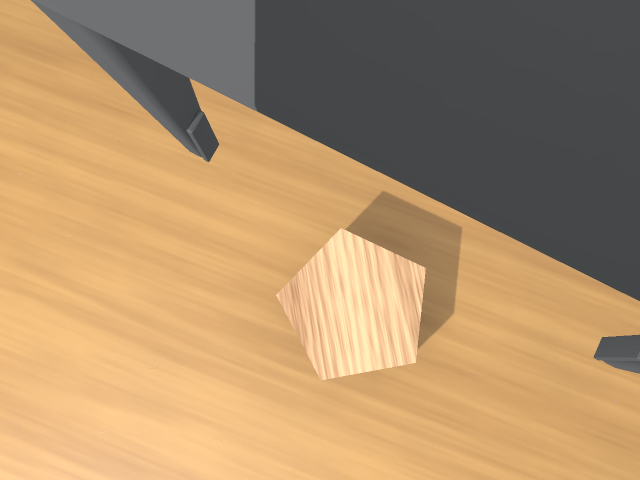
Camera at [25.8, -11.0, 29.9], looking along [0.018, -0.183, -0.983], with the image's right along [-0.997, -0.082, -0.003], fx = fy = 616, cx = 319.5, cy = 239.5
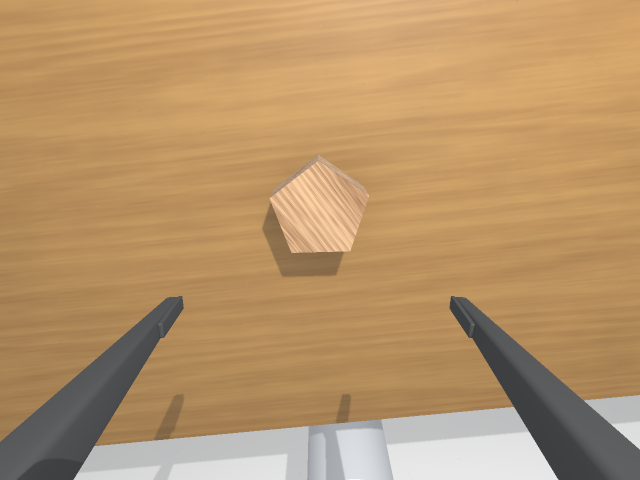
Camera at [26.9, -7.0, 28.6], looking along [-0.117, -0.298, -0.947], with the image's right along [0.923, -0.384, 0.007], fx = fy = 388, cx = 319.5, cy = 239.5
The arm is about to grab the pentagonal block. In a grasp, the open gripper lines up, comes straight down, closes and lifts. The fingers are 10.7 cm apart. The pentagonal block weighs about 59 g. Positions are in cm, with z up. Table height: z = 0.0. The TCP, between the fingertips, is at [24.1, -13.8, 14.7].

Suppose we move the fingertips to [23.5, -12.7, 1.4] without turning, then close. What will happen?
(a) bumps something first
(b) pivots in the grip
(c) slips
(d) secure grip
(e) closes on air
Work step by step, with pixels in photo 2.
Open fingertips: [228, 204] and [377, 204]
Their height above the table: 1.4 cm
Way in: clear.
The fingers overlap it by 2.0 cm from their tips.
Width at the pads: 6.1 cm
Once gripped, the pads press on it about 20° from head-on.
Weight: about 59 g
Center of mass: [319, 206], 0.1 cm horizontally from the middle of where it's gripped
The pads can hold that.
Answer: d
